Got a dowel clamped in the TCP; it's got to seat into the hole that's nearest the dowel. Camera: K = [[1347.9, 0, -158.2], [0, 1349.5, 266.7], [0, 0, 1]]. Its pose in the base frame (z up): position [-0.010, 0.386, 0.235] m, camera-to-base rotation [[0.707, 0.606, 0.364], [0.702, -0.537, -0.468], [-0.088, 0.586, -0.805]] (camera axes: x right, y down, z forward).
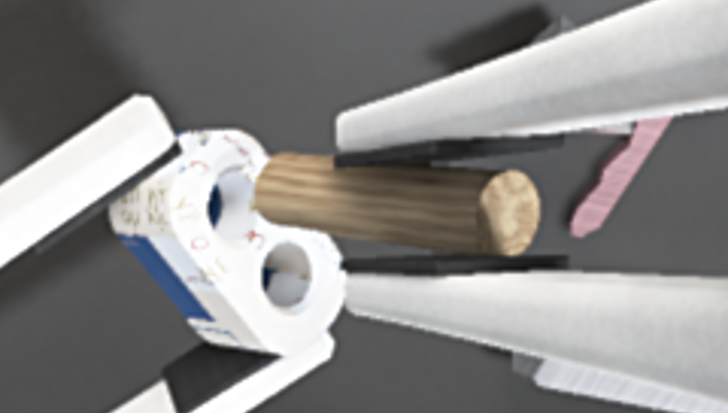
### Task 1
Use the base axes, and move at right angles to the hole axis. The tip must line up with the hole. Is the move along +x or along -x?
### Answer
+x

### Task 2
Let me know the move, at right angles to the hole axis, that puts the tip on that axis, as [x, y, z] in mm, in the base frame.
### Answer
[4.6, 0.1, -0.1]

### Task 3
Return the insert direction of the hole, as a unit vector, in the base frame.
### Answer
[0.00, -0.68, -0.73]

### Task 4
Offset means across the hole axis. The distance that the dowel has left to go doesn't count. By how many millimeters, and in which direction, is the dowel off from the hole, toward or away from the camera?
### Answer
3.7 mm toward the camera

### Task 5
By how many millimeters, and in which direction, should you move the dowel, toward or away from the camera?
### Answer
3.7 mm away from the camera

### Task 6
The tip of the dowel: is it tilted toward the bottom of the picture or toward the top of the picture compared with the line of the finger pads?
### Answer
Up

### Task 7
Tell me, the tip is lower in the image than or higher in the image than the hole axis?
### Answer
Higher

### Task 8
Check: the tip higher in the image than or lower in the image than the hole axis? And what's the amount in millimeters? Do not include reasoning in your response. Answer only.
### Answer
Higher, 2.7 mm

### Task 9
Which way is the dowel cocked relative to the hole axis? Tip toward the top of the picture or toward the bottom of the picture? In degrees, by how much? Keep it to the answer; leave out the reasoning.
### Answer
Up, 4°

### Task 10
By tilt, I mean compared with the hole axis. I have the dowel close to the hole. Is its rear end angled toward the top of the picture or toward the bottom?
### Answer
Bottom
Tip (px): (282, 190)
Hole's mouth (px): (239, 207)
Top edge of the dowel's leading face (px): (285, 153)
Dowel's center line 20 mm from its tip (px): (390, 202)

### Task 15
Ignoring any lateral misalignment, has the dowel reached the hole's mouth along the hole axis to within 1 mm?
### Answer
No
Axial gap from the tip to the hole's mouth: 13.3 mm
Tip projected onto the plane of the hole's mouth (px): (221, 189)
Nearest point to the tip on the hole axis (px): (301, 209)
